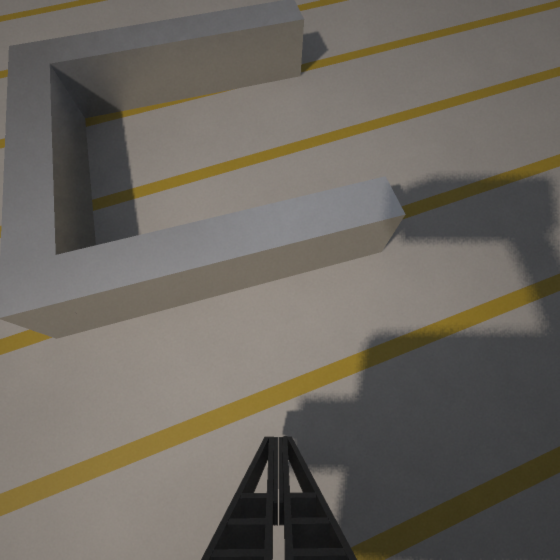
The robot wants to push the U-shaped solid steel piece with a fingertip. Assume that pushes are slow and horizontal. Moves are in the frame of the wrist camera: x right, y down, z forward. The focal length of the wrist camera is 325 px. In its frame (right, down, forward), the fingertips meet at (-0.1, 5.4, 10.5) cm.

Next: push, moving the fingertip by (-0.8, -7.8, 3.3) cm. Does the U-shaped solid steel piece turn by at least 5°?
Yes.

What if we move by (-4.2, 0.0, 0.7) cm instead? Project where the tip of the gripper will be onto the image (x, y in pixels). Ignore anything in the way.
(156, 435)

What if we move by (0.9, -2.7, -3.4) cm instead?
(316, 404)

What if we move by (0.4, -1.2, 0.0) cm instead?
(289, 408)

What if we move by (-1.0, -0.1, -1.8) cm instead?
(239, 474)
